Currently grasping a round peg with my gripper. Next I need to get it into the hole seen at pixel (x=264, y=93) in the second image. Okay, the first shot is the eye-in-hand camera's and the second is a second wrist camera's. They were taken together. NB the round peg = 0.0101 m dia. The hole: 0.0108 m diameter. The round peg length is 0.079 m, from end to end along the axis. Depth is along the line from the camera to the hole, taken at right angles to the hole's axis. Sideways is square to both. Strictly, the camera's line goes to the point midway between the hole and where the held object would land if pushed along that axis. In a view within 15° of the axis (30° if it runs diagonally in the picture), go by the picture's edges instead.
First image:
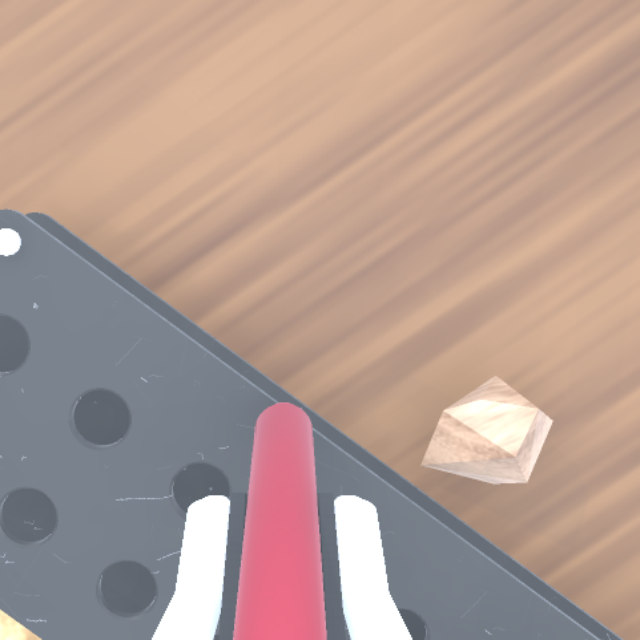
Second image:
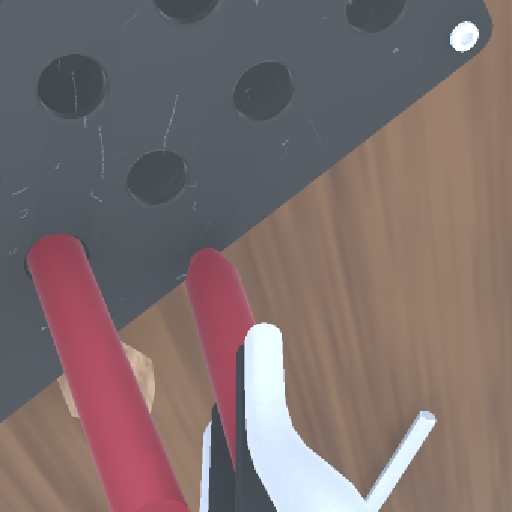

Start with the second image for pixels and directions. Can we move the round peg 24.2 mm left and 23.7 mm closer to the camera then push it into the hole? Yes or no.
No. That move goes the wrong way. Swing the round peg's rear end 6° right and 7° farther from the camera, pivoting on its tip. Move the round peg 24.2 mm right and 23.7 mm closer to the camera. Then guide it straight in.
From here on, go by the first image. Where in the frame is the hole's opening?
[100, 419]
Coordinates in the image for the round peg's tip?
[283, 417]
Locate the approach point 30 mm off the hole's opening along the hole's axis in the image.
[58, 461]
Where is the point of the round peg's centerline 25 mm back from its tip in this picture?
[282, 476]
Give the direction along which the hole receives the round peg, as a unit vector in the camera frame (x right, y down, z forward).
[0.00, -0.05, 1.00]
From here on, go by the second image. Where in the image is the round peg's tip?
[206, 262]
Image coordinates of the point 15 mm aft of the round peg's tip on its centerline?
[221, 310]
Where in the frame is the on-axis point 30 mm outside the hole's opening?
[337, 193]
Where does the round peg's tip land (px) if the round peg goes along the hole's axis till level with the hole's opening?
[204, 258]
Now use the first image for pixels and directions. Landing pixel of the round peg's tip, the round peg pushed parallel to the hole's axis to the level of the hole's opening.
[283, 416]
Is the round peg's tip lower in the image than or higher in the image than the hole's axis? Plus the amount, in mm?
0.5 mm higher
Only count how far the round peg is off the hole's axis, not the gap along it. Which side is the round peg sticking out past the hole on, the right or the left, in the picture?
right
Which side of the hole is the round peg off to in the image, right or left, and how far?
Right, 33.8 mm
